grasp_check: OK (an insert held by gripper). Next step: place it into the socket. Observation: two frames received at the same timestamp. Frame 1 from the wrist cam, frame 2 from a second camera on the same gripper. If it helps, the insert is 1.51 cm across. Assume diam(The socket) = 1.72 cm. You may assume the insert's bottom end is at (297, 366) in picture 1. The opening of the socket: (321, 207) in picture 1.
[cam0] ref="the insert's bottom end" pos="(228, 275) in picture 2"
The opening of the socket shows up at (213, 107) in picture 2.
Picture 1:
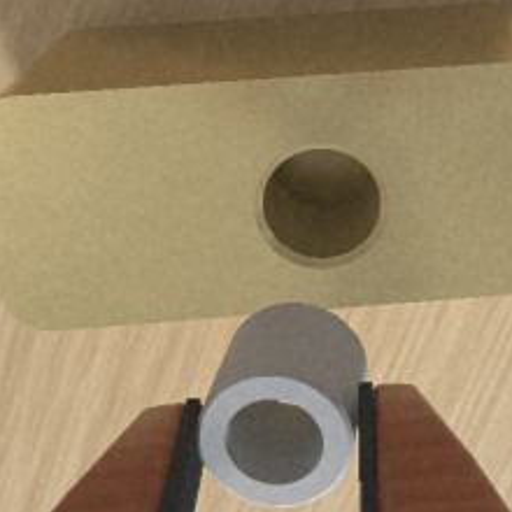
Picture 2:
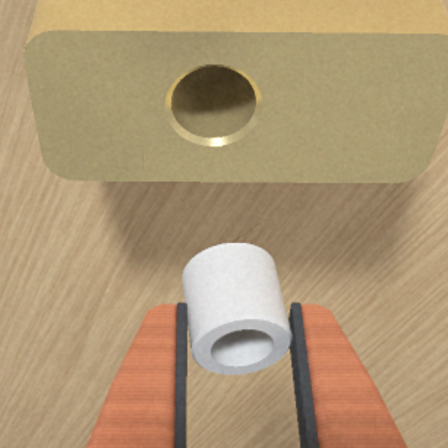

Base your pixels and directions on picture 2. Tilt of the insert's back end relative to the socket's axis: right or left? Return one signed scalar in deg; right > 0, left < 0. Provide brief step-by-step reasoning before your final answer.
Leading end at (228, 275)
10 mm back along its center line: (238, 325)
If it were straight, that would be at (231, 325)
The difference has a component of 7.0 px right
At about 6.64 px/mm, that's 7.0 / 6.64 = 1.1 mm
Its back end leans asin(1.1 / 10) = 6° that way, so its leading end points left
Final answer: +6

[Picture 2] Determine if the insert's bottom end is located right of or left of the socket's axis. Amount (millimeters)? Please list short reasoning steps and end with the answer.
Leading end at (228, 275), socket at (213, 107)
Gap along the axis ≈ 44.8 mm
Pushed straight in, it lands at (221, 107)
Its miss has a component of 7.7 px right
Scale that way ≈ 5.0 px/mm
Offset = 7.7 / 5.0 = 1.5 mm
Final answer: right, 1.5 mm

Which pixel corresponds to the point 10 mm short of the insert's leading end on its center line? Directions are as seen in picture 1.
(281, 417)

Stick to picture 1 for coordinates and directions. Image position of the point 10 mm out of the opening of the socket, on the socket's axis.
(319, 234)

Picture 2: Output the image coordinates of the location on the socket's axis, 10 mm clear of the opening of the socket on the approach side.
(214, 138)

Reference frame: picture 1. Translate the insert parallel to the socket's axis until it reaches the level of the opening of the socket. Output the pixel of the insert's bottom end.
(310, 208)

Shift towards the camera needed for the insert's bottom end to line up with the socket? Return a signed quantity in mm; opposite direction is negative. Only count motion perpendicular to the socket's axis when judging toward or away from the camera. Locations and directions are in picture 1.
+0.3

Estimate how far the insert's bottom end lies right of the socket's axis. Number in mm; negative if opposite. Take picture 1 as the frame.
-1.5

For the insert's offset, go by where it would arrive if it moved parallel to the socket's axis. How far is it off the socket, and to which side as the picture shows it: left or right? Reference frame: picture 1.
1.5 mm to the left
